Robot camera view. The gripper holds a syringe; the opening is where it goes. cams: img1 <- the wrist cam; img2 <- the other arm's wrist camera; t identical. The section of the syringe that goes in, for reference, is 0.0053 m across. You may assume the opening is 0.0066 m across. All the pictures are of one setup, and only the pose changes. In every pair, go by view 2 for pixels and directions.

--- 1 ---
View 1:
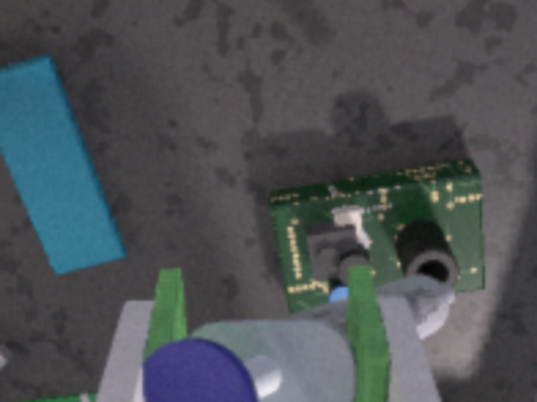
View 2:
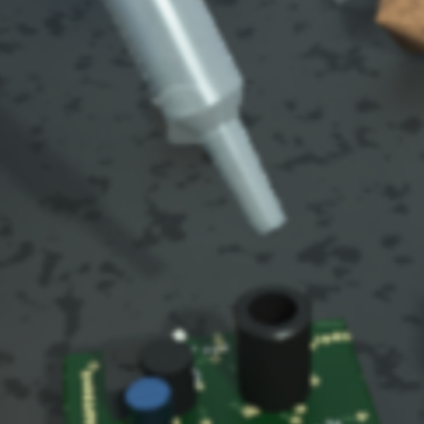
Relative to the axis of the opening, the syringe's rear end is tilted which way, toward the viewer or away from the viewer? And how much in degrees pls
21° away
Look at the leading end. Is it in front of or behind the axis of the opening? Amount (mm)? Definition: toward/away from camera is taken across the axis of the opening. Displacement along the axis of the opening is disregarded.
2.1 mm behind

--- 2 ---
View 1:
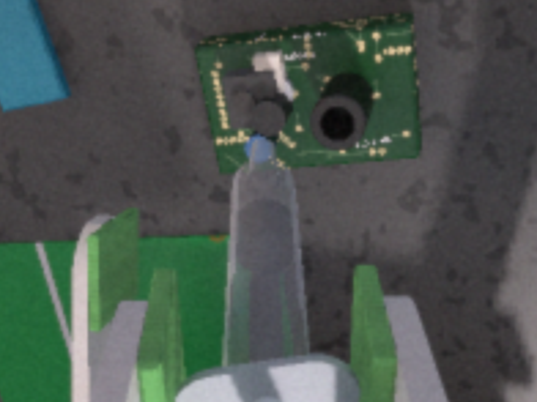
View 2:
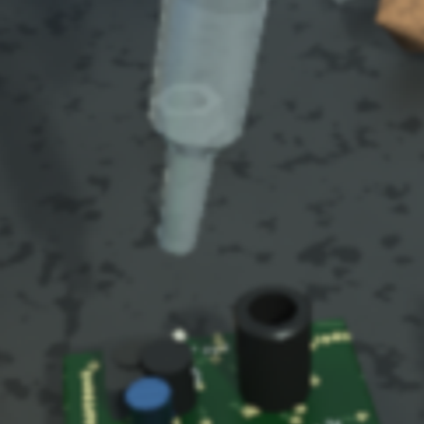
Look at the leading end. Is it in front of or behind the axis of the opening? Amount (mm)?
0.6 mm in front

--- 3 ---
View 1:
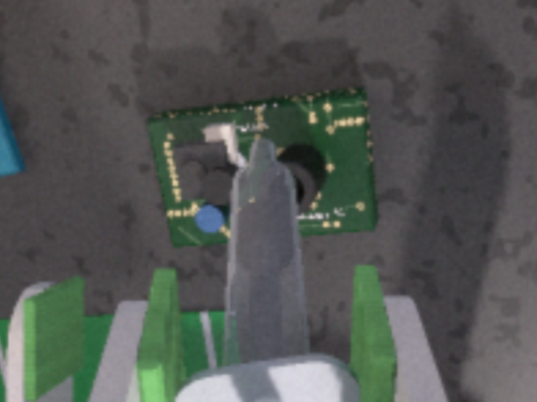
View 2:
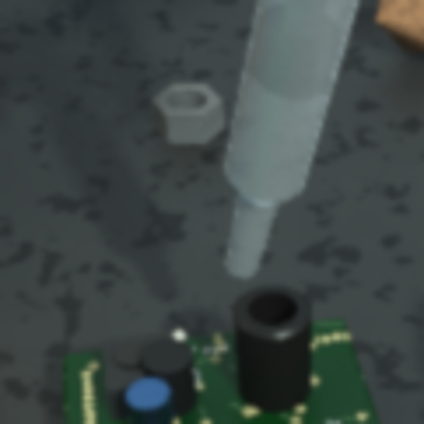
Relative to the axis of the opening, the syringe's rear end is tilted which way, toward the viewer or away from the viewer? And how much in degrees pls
8° toward
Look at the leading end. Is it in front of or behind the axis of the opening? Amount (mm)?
7.4 mm behind
